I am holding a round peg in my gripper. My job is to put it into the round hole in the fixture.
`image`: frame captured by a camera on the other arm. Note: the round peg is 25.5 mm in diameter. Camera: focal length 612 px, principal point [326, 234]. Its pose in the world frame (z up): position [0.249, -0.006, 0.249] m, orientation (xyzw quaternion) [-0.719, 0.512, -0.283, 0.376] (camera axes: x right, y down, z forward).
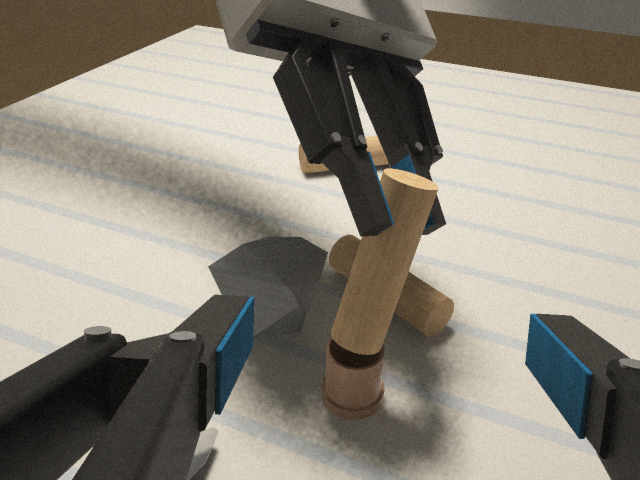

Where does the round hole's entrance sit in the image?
[355, 348]
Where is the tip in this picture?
[356, 339]
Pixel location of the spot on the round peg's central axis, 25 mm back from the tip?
[371, 295]
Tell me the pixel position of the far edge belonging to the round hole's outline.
[356, 330]
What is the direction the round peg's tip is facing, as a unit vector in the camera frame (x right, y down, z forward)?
[-0.27, 0.90, 0.34]
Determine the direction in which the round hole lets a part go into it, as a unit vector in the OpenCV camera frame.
[-0.02, 0.83, 0.56]
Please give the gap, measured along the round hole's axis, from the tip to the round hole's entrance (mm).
6
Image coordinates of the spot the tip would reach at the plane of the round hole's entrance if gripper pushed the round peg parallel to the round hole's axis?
[355, 348]
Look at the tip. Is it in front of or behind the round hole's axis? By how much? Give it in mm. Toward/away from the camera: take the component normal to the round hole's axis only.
0 mm
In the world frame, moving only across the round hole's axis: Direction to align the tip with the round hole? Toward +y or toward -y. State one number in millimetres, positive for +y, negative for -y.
0
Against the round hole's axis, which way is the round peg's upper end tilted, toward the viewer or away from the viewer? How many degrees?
14 deg away
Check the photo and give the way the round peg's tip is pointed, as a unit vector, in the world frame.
[-0.29, 0.17, -0.94]
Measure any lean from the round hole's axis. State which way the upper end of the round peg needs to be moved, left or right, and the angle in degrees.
Left, 13 degrees
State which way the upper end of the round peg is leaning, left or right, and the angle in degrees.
Right, 13 degrees
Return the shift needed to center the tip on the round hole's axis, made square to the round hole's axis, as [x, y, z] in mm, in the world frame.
[0.2, 0.1, 0.0]
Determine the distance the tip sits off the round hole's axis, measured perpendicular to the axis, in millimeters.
0
